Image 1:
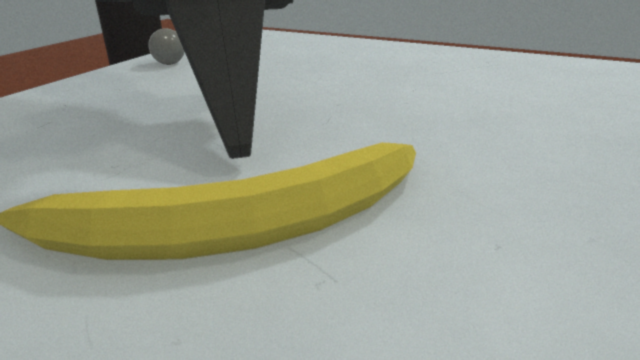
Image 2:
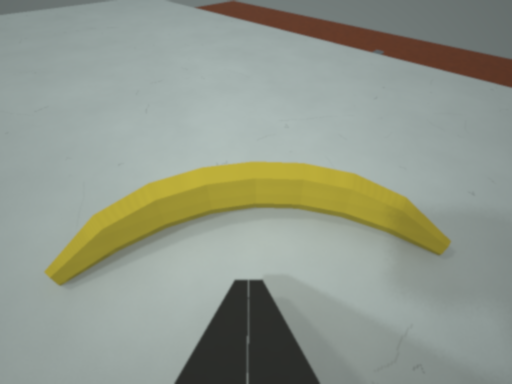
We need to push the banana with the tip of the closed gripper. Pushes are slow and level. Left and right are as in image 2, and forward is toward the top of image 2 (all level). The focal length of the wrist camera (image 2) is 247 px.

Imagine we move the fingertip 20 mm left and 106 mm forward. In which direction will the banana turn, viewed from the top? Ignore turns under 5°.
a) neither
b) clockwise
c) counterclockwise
b

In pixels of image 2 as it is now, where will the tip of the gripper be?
[222, 139]

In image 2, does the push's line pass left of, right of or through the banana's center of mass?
Left of it
